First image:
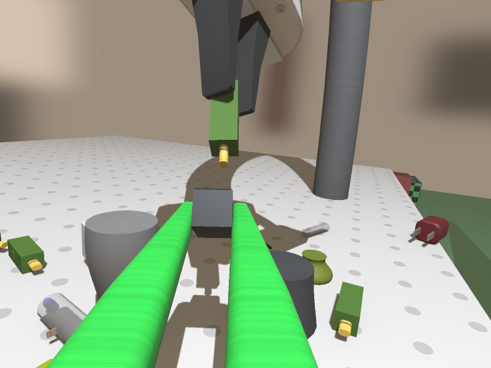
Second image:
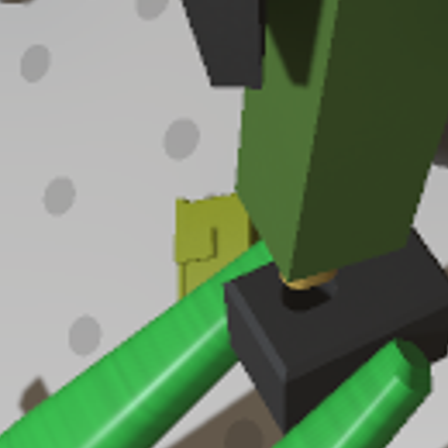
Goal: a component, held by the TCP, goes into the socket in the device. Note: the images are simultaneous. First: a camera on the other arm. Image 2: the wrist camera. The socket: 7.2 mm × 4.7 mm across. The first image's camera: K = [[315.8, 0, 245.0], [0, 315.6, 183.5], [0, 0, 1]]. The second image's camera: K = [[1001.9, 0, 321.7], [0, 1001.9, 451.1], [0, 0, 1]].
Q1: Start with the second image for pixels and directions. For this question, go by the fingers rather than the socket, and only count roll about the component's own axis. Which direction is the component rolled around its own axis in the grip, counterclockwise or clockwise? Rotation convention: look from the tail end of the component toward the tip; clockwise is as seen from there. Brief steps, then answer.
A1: Across its tip, its midline runs from [282, 280] to [334, 264]
Square in the fingers, that would run from [279, 269] to [337, 275]
So it's rolled about 27° counterclockwise
So: counterclockwise

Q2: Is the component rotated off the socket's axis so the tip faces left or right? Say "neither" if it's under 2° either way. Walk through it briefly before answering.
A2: Tip at [308, 272]
30 mm back along its center line: [356, 42]
If it were straight, that would be at [313, 60]
The difference has a component of 42.0 px right
At about 12.35 px/mm, that's 42.0 / 12.35 = 3.4 mm
Its tail end leans asin(3.4 / 30) = 7° that way, so its tip points left
So: left

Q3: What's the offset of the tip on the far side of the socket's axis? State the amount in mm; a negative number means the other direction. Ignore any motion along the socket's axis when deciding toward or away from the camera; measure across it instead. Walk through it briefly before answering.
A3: The second image: tip at [308, 272], socket at [308, 291]
The first image: tip at [223, 164], socket at [211, 193]
Let g be the gap along the axis, d the offset away from the second image's camera, and s the offset to the right in the second image
s ≈ 0.0 mm
In the second image it looks 2.0 mm out along the axis: 0.54 g + 0.84 d = 2.0
In the first image it looks 12.8 mm out along the axis: 0.95 g - 0.17 d - 0.25 s = 12.8
Solving: g = 12.5 mm, d = -5.6 mm
So: -5.6

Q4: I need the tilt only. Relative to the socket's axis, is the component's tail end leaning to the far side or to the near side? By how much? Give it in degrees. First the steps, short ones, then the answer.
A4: If it were straight, the component would be seen about 34° from end-on
It's seen about 39° from end-on
Its tail end leans 39 - 34 = 5° to the far side, so its tip points to the near side
So: far side, 5°

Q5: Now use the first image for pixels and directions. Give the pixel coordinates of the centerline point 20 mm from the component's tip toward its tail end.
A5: [224, 127]

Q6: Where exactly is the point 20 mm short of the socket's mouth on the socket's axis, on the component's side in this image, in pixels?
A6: [213, 151]

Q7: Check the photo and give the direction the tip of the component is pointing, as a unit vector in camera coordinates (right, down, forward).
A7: [0.00, 0.89, -0.46]

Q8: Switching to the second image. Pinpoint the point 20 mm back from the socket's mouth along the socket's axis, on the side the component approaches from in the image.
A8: [311, 184]

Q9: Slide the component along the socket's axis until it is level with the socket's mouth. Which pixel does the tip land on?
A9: [307, 331]

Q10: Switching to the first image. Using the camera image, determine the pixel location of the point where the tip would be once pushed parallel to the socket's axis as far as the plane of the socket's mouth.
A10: [222, 191]

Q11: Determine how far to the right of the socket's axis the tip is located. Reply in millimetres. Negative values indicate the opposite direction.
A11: 4.6

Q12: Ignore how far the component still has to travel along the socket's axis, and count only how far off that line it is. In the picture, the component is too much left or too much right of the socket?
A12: Too much right
